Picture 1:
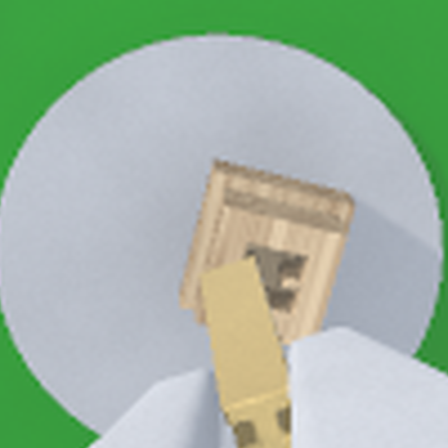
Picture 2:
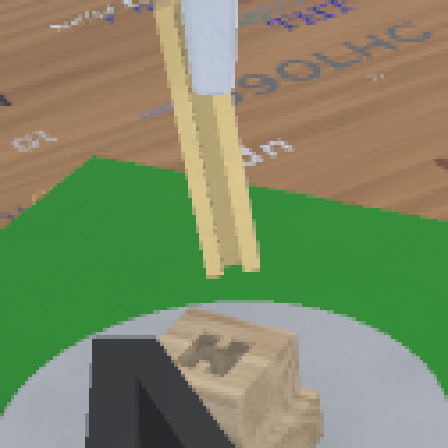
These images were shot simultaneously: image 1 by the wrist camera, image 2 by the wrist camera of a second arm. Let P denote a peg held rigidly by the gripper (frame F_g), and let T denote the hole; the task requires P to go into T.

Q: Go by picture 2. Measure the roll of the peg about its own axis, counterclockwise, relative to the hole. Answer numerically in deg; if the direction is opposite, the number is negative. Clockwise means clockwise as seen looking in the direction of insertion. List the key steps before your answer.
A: Across its tip, its midline runs from [206, 265] to [258, 256]
Matched to the hole, that would run from [209, 256] to [255, 265]
So it's rolled about 33° counterclockwise
Final answer: +33
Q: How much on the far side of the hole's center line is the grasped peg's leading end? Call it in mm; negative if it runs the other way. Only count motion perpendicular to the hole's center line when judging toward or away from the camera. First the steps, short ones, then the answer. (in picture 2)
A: Picture 2: tip at [232, 260], hole at [211, 352]
Picture 1: tip at [234, 288], hole at [270, 280]
Let g be the gap along the axis, d the offset away from picture 2's camera, and s the offset to the right in picture 2
s ≈ 4.2 mm
In picture 2 it looks 12.2 mm out along the axis: 0.82 g + 0.58 d - 0.01 s = 12.2
In picture 1 it looks -4.7 mm across the axis (right is positive): -0.99 d - 0.16 s = -4.7
Solving: g = 12.1 mm, d = 4.1 mm
Final answer: +4.1
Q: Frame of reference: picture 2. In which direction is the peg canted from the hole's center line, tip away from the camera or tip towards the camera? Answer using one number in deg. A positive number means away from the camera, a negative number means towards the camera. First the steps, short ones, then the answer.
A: Tip at [232, 260]
20 mm back along its center line: [209, 135]
If it were straight, that would be at [219, 131]
The difference has a component of 2.7 px towards the camera
At about 3.48 px/mm, that's 2.7 / 3.48 = 0.8 mm
Its rear end leans asin(0.8 / 20) = 2° that way, so its tip points away from the camera
Final answer: +2
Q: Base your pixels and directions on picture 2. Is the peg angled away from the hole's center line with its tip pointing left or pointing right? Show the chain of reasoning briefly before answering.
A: Tip at [232, 260]
20 mm back along its center line: [209, 135]
If it were straight, that would be at [219, 131]
The difference has a component of 10.0 px left
At about 7.77 px/mm, that's 10.0 / 7.77 = 1.3 mm
Its rear end leans asin(1.3 / 20) = 4° that way, so its tip points right
Final answer: Right
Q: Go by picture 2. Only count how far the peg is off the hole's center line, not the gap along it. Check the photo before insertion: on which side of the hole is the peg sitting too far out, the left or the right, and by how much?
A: The right, 4.2 mm
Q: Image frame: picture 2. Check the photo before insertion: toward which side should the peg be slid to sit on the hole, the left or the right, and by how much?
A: The left, 4.2 mm
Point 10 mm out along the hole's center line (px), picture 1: [274, 302]
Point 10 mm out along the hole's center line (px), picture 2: [204, 293]
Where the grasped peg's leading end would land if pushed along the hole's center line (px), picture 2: [239, 332]
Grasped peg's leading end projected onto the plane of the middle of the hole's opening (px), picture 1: [232, 261]
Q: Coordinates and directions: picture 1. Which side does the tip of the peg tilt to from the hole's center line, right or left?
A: Left
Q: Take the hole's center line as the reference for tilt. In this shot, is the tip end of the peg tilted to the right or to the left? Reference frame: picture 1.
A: It's tilted to the left.
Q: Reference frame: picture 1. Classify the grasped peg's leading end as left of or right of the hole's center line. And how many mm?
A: Left, 4.9 mm
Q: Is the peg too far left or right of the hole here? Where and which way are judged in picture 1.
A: left
